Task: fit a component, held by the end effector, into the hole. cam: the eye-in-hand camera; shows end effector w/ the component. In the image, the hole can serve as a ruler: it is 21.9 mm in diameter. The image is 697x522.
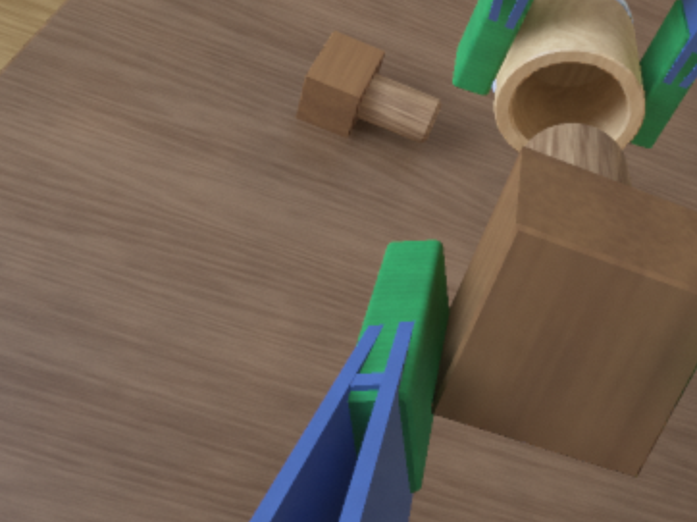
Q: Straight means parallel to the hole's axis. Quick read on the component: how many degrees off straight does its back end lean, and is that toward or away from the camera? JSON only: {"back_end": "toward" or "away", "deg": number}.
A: {"back_end": "toward", "deg": 17}

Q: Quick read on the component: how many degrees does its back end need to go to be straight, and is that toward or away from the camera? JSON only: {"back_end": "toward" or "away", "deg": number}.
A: {"back_end": "away", "deg": 17}

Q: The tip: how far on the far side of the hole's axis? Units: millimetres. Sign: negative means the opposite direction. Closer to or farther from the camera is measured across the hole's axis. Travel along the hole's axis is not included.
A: -3.1

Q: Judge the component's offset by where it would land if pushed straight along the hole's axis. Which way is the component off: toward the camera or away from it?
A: Toward the camera, 3.1 mm.
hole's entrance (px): (570,111)
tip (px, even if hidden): (571,171)
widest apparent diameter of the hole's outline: 116 px
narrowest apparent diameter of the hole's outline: 91 px
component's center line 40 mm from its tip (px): (577,309)
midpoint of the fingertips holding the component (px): (572,275)
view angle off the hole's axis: 38°
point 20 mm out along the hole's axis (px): (572,184)
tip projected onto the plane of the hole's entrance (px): (569,98)
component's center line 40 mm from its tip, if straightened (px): (578,380)
